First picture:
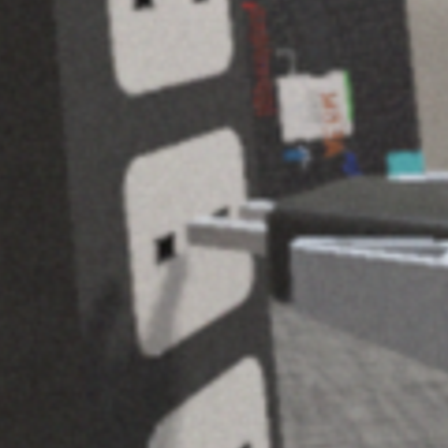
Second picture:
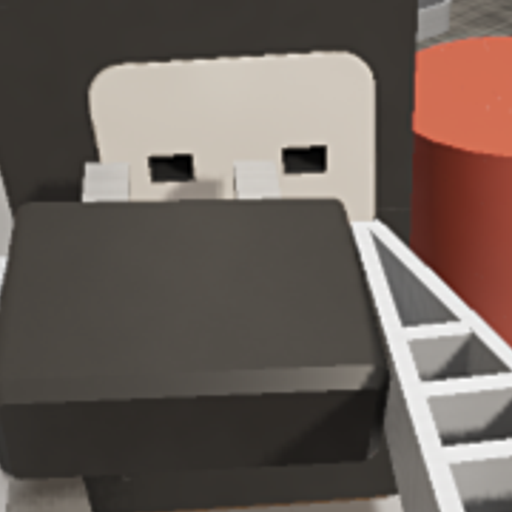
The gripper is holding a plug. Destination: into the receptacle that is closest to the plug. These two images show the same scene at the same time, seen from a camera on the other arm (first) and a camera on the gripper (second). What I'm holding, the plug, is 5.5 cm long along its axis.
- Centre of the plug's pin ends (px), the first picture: (218, 221)
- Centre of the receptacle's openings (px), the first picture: (194, 234)
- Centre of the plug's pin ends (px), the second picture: (181, 171)
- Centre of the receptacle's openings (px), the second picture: (238, 164)
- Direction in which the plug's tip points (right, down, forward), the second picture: [-0.12, -0.66, 0.74]
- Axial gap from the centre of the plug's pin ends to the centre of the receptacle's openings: 10.6 mm
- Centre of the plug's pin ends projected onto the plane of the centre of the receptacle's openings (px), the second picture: (184, 139)
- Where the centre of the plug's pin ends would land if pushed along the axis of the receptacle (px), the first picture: (170, 218)
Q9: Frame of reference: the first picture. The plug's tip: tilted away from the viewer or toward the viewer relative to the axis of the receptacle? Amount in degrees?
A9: Toward, 4.2 deg
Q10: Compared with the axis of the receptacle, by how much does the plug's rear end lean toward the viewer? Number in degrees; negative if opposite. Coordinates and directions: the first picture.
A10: -4.2
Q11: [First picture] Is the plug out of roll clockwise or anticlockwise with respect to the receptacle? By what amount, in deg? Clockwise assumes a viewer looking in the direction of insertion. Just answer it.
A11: Clockwise, 5.4 deg
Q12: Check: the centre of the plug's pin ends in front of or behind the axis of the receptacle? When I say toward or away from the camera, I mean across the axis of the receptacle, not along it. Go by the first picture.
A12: In front
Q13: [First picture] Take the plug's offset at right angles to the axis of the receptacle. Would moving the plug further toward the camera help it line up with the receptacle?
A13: No
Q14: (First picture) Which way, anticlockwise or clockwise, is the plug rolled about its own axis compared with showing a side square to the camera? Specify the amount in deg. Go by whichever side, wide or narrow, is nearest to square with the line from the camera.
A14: Anticlockwise, 10.6 deg
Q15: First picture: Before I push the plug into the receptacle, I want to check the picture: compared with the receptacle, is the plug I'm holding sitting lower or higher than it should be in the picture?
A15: higher
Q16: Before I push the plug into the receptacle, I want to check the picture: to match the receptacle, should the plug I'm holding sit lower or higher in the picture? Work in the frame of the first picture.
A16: lower
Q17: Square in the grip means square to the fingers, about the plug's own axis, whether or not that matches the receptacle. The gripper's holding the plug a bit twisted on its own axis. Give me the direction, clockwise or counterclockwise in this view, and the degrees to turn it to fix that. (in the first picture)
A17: Counterclockwise, 5.4°
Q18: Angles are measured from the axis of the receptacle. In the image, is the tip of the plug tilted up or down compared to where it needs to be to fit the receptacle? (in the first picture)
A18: up
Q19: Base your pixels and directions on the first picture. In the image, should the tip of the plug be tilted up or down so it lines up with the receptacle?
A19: down
